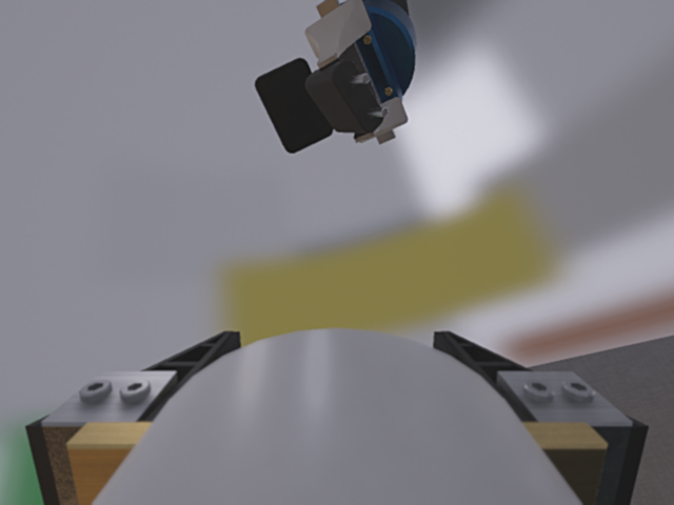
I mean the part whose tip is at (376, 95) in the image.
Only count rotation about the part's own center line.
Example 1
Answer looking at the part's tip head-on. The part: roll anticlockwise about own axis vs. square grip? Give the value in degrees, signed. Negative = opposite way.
8

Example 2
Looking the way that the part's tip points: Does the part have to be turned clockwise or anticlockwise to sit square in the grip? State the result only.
anticlockwise

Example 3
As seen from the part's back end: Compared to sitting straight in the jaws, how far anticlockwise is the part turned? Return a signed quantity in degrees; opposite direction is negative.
-8

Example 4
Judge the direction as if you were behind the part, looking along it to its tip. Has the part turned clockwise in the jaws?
yes
